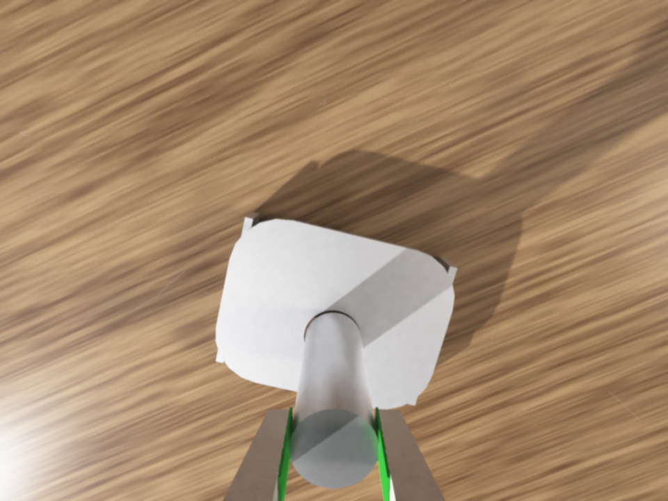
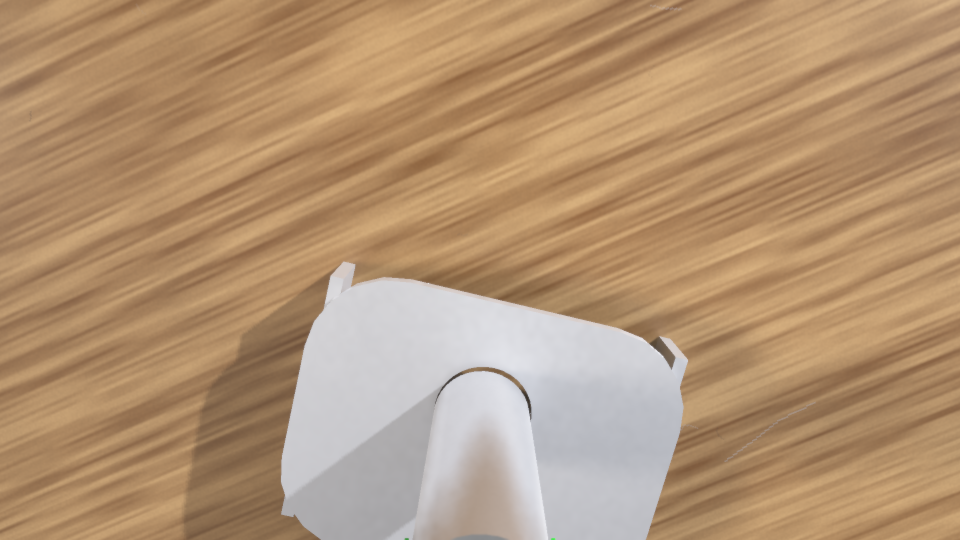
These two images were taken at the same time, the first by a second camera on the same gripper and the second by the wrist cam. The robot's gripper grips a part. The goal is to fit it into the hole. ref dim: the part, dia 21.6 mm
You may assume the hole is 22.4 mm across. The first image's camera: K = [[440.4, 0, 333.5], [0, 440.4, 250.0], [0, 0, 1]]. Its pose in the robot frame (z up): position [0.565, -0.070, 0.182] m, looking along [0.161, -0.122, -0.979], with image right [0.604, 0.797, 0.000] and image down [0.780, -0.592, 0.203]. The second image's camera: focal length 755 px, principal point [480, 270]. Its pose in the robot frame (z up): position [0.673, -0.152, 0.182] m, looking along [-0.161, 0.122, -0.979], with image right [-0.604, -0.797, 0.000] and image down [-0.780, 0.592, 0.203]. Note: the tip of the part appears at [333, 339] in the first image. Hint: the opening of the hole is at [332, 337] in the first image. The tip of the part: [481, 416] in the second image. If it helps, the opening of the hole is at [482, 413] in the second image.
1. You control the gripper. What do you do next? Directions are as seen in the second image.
It's lined up and straight, so guide it straight in.
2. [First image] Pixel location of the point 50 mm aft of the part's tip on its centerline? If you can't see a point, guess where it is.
[333, 411]
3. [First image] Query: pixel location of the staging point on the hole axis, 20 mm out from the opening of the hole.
[332, 360]
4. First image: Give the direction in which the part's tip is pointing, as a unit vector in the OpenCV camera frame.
[-0.01, -0.20, 0.98]
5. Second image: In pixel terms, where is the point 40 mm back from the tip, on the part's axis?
[480, 507]
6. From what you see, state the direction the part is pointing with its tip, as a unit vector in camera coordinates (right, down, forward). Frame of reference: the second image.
[0.01, -0.20, 0.98]
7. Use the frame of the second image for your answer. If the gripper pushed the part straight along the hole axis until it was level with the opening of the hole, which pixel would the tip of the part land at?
[481, 413]
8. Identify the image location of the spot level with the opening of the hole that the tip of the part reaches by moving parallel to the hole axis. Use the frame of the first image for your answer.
[333, 337]
